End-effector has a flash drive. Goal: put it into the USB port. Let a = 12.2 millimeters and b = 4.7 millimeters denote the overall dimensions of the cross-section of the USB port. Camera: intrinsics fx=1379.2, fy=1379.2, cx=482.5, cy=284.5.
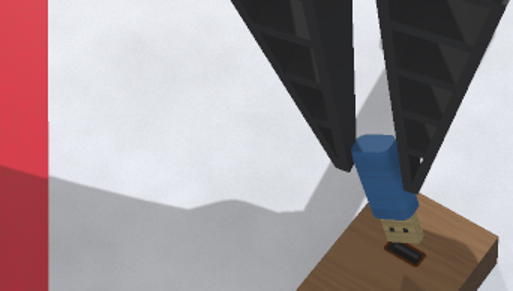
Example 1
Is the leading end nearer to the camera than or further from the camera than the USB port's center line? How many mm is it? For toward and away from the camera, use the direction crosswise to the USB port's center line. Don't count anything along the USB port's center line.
0.6 mm nearer
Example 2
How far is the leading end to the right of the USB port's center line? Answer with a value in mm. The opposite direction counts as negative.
0.7
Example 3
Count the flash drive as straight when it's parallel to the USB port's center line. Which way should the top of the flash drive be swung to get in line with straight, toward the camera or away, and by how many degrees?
Toward the camera, 22°
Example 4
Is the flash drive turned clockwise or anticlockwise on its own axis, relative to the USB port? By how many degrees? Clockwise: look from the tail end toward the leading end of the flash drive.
12° anticlockwise
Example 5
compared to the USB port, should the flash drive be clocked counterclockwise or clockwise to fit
clockwise
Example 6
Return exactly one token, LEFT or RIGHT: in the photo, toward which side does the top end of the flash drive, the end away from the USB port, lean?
LEFT
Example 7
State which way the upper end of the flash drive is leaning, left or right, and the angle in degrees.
Left, 13 degrees
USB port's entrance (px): (404, 251)
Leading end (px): (406, 238)
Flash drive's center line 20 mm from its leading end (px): (389, 191)
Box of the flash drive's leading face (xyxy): [387, 233, 424, 244]
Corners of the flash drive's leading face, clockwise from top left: (393, 233), (424, 235), (419, 244), (387, 242)
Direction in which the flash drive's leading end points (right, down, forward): [0.24, 0.75, 0.62]
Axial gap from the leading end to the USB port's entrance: 9.2 mm
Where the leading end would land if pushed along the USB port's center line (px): (407, 253)
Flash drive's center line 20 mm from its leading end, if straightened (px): (404, 206)
